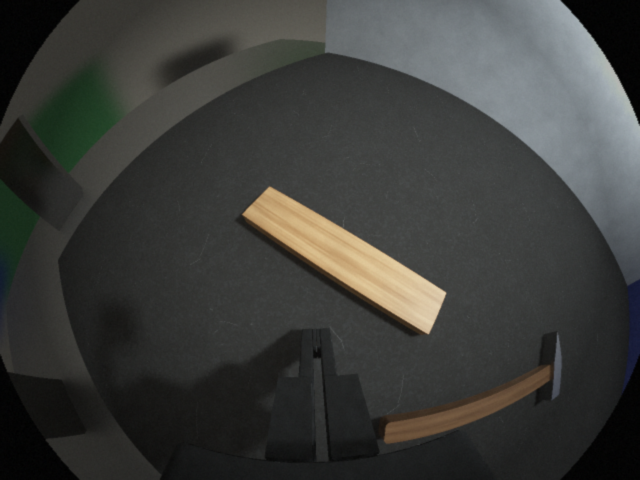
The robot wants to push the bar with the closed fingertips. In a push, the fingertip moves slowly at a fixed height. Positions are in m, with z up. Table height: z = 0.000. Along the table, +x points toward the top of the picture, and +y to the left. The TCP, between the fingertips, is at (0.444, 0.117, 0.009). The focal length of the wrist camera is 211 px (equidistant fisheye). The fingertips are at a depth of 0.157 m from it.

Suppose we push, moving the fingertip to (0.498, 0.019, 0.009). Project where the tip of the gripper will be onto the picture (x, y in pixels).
(420, 268)

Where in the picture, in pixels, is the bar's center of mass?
(341, 256)

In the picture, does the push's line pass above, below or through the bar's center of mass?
Below it

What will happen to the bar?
It slides, and turns counterclockwise by about 25° (seen from above).
